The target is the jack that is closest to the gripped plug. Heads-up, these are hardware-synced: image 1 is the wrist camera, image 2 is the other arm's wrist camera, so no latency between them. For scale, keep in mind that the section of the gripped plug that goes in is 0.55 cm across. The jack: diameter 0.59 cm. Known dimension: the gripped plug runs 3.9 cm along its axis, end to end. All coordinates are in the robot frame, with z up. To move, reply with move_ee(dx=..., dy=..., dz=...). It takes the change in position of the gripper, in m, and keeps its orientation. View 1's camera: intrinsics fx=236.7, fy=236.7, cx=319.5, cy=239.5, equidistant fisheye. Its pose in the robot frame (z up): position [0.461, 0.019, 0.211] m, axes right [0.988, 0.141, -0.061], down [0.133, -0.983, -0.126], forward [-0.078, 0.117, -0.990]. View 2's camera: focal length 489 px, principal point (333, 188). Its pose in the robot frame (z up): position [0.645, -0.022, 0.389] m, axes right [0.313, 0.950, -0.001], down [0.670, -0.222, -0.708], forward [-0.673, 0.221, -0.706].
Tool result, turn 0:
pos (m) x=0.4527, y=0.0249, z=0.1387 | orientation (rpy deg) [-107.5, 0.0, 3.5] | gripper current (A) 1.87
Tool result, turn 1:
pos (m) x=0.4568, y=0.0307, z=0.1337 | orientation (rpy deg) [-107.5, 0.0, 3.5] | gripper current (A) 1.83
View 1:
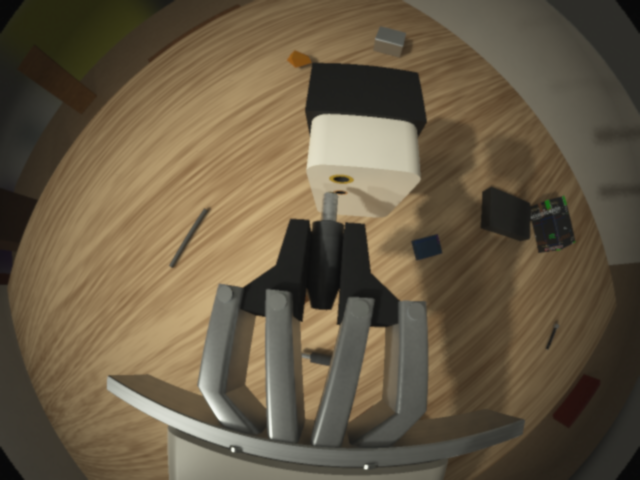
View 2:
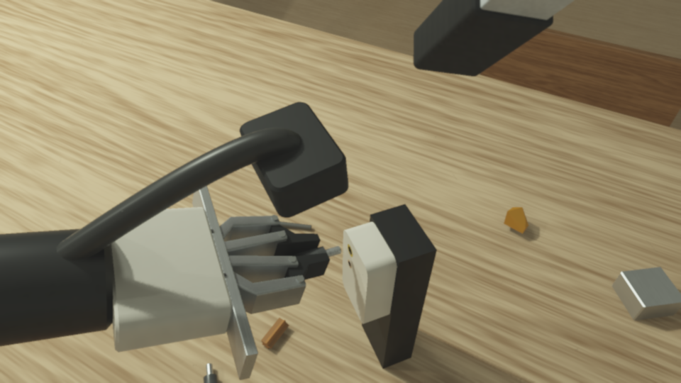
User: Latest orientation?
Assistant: [-107.5, 0.0, 3.5]
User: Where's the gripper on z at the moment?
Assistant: 0.1337
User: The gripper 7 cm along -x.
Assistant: move_ee(dx=-0.0700, dy=0.0000, dz=0.0000)
